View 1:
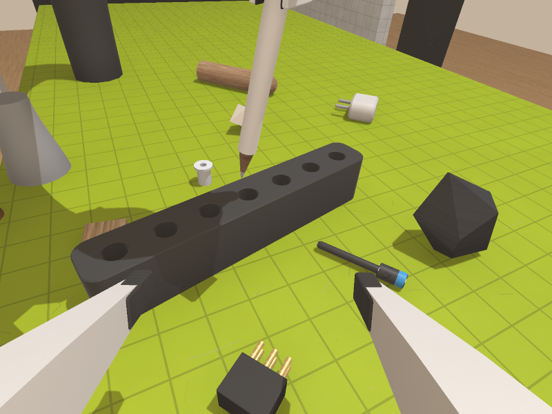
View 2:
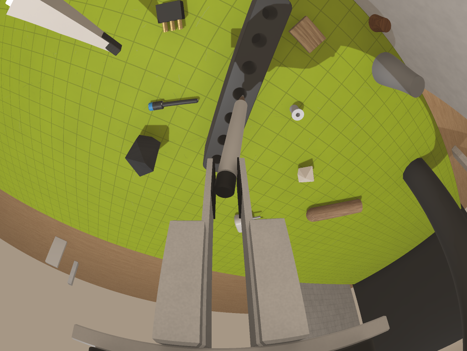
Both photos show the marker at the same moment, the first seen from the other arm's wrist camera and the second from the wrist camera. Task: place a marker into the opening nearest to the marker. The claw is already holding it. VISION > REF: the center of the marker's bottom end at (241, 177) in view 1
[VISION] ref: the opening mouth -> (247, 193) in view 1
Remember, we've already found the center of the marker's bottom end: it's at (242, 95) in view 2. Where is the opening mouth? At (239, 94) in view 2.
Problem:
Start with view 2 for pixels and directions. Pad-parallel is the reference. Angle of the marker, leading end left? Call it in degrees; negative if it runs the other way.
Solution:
-9
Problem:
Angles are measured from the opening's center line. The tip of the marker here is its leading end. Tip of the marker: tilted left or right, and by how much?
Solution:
Right by 10°
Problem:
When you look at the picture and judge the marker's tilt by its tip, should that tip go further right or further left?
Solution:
The tip should go further left.
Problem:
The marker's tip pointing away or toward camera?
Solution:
toward
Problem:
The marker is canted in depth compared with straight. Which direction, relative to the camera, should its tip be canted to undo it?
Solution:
Away from the camera
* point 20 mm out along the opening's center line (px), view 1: (247, 168)
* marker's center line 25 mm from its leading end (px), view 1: (248, 143)
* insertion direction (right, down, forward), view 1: [-0.05, 0.77, 0.63]
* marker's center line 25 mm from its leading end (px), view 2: (240, 107)
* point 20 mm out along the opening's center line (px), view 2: (241, 101)
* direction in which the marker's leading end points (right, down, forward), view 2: [0.12, -0.73, 0.68]
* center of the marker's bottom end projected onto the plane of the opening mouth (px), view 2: (241, 90)
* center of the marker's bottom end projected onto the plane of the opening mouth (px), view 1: (242, 195)
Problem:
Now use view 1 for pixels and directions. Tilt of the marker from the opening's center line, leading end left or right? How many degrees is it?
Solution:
left, 10°
